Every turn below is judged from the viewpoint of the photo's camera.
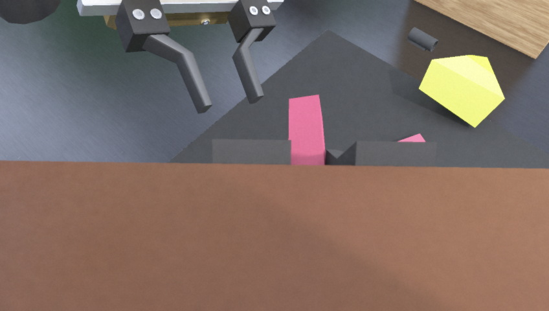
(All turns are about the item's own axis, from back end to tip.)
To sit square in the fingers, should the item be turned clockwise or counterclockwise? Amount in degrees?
10.8 degrees clockwise
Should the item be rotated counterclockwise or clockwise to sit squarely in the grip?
clockwise
